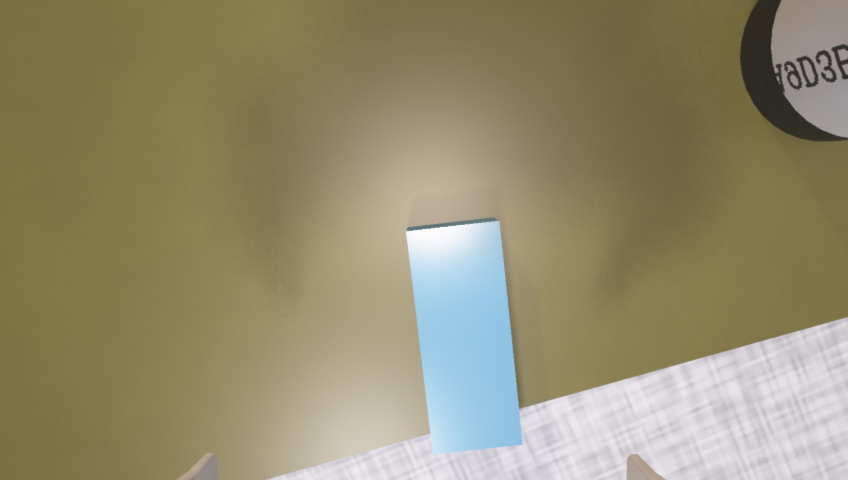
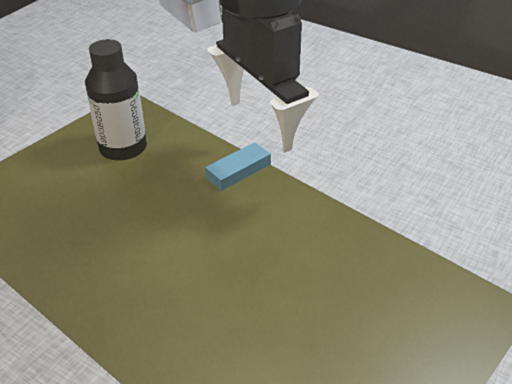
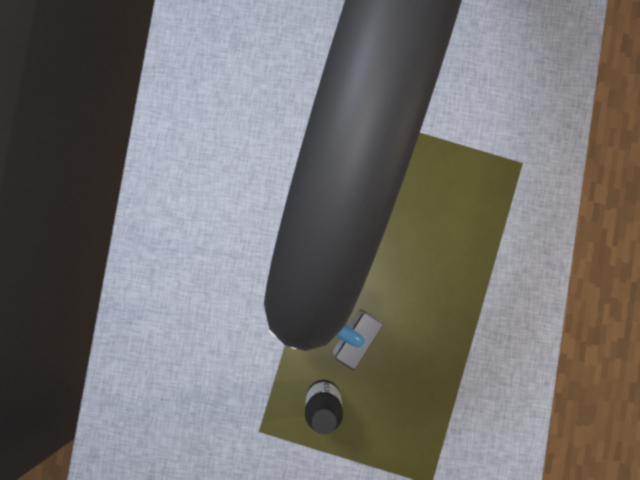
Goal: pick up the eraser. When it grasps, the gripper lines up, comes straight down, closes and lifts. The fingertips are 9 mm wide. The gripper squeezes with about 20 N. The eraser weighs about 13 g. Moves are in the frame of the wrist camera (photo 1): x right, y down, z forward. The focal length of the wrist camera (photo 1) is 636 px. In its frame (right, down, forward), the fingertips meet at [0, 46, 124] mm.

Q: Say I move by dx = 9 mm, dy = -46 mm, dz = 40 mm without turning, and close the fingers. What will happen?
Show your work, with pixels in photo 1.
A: Open fingertips: [302, 238] and [612, 239]
Their height above the table: 6 mm
Way in: clear.
The fingers overlap it by 7 mm from their tips.
Width at the pads: 23 mm
Once gripped, the pads press on it head-on.
Weight: about 13 g
Center of mass: [463, 333], 26 mm horizontally from the middle of where it's gripped
The pads can hold that.
Answer: It's held firmly, and lifts cleanly.

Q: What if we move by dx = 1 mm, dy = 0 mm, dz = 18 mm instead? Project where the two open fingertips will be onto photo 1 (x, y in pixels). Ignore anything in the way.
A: [248, 444] and [607, 445]
